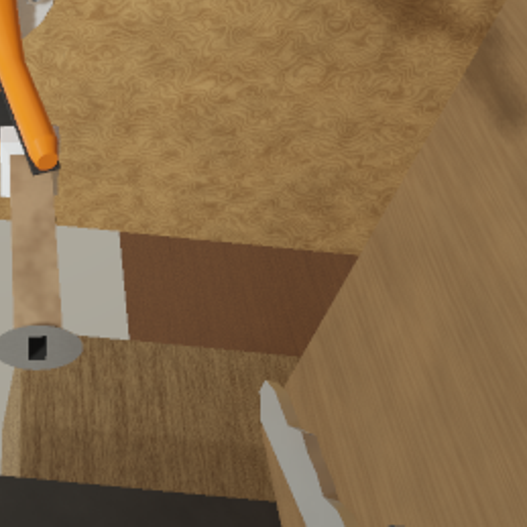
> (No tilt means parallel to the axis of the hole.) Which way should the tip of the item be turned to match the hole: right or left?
Right
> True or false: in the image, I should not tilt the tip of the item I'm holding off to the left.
True
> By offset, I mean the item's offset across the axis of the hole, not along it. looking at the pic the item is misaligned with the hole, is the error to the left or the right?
to the right
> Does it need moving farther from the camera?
No.
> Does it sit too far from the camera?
Yes.
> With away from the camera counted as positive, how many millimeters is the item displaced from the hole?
9.0 mm
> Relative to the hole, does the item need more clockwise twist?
No.
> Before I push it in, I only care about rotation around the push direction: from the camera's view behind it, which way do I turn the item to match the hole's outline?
Counterclockwise
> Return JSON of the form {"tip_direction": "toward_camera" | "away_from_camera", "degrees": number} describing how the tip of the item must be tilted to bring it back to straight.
{"tip_direction": "toward_camera", "degrees": 24.8}
